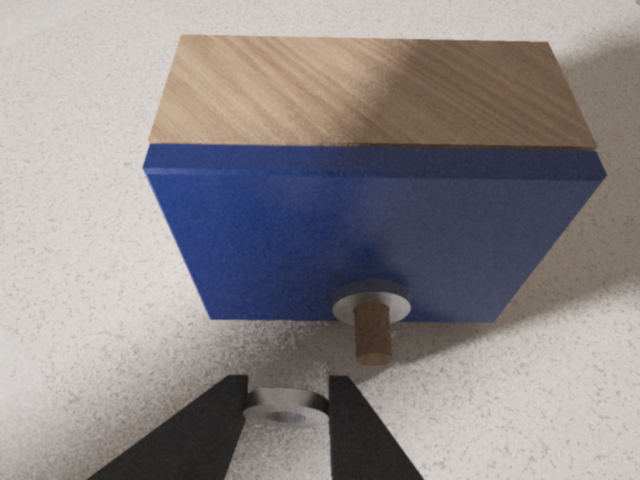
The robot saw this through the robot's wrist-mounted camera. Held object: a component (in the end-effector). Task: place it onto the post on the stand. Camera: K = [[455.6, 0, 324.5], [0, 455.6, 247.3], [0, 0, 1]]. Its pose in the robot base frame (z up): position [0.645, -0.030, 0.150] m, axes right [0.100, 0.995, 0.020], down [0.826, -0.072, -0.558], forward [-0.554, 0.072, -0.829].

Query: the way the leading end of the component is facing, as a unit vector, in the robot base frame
[-0.99, 0.14, -0.03]

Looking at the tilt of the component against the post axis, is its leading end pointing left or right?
Right

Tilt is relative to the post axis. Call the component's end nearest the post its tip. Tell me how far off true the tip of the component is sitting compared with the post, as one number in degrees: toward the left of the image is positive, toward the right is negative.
-2°

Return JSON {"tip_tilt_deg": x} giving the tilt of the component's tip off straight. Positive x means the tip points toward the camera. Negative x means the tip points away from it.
{"tip_tilt_deg": -2}

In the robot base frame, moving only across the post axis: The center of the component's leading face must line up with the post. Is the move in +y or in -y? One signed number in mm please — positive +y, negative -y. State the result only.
21.8

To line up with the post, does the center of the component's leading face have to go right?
Yes

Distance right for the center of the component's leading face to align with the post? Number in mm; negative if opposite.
22.1

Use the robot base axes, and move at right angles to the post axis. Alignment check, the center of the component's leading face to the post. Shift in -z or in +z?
+z

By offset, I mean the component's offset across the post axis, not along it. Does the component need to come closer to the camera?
Yes.

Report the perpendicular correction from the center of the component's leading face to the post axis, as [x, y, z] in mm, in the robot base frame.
[2.3, 21.8, 4.1]

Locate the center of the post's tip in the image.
(374, 359)

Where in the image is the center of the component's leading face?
(287, 400)

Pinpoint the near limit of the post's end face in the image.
(375, 353)

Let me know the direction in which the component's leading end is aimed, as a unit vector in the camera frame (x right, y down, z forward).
[0.04, -0.81, 0.58]

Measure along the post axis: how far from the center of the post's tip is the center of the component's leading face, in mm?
9.2 mm

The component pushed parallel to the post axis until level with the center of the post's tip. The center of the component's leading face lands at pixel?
(289, 364)

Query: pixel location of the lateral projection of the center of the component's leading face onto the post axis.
(376, 396)
